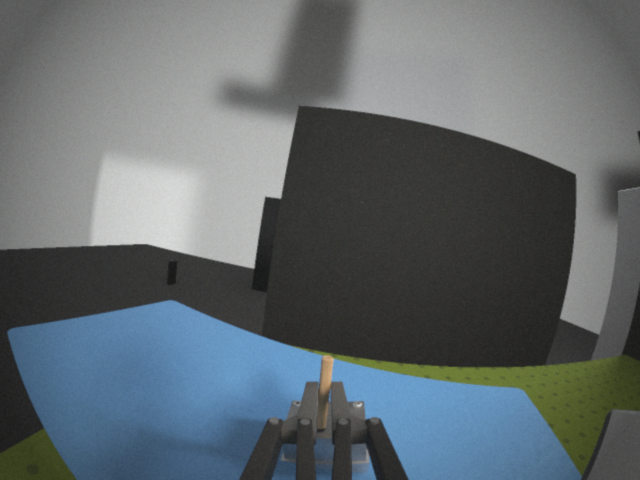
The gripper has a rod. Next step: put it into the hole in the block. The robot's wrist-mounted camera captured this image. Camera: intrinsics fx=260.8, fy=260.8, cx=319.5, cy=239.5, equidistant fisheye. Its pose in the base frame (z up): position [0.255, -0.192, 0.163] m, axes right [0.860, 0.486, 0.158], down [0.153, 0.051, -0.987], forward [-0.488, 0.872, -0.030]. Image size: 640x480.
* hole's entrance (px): [319, 428]
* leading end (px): [320, 426]
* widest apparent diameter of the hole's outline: 12 px
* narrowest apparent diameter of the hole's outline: 8 px
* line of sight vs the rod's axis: 52°
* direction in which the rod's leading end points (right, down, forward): [-0.08, 1.00, -0.04]
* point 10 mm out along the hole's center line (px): [318, 418]
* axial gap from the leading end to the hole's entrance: 3 mm
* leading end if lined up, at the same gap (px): [319, 425]
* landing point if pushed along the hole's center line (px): [320, 429]
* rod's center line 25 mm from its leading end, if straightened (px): [318, 399]
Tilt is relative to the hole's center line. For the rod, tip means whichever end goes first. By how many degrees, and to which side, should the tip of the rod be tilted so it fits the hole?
7° to the right
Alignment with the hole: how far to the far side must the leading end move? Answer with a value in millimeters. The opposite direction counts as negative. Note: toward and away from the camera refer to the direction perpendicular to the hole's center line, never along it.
1
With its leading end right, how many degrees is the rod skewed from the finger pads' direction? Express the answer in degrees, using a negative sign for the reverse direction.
-5
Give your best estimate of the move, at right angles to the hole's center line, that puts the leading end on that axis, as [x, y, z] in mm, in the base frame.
[-1.3, 0.7, -0.2]
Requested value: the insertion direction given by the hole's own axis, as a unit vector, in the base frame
[0.19, 0.08, -0.98]
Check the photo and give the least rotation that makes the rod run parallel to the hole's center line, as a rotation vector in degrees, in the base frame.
[6, -5, 1]
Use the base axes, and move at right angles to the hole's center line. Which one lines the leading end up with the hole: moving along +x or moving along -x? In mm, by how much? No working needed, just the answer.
1 mm -x
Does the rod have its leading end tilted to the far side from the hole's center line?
no
